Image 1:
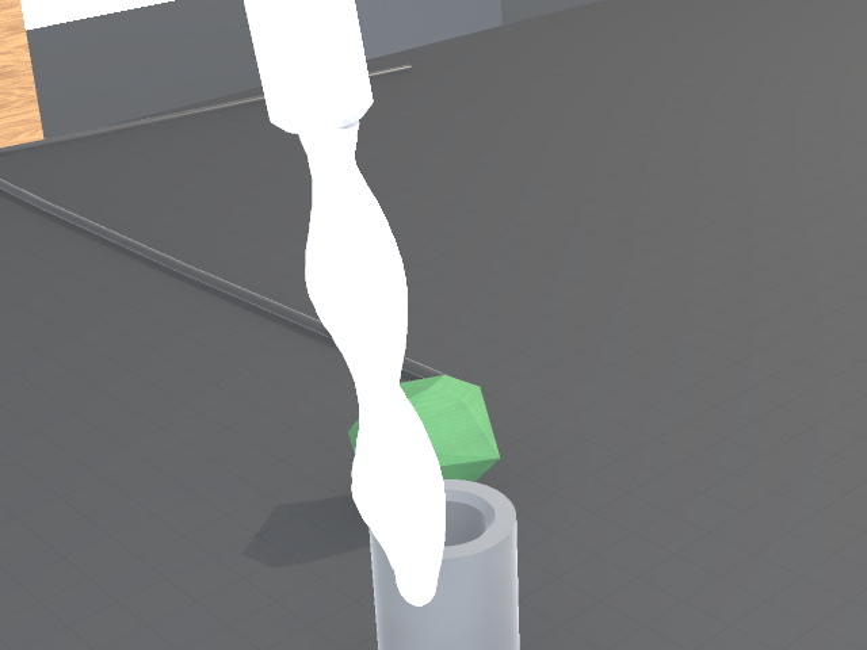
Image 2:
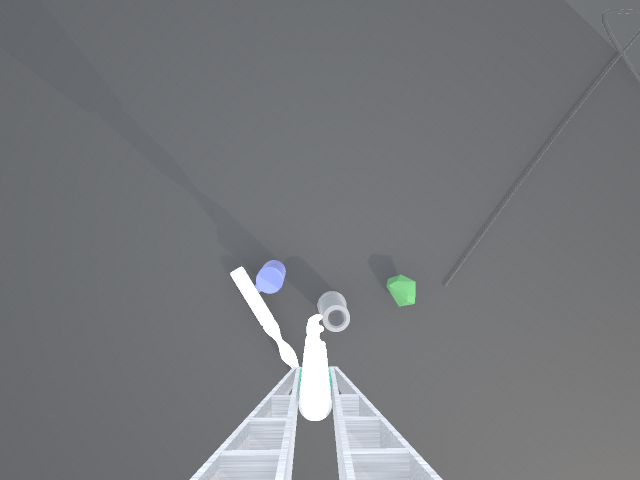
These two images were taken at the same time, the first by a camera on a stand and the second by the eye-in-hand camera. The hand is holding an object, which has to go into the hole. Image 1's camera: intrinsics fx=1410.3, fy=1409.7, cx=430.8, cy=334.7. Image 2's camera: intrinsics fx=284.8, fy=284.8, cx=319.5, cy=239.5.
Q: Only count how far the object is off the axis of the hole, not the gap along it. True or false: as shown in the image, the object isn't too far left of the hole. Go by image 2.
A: False
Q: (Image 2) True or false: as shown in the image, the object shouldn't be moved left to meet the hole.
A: True
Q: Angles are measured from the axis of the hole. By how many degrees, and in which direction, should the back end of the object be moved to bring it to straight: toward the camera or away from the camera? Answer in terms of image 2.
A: 7°, away from the camera
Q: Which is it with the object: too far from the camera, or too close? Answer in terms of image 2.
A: Too close to the camera, 4 mm.
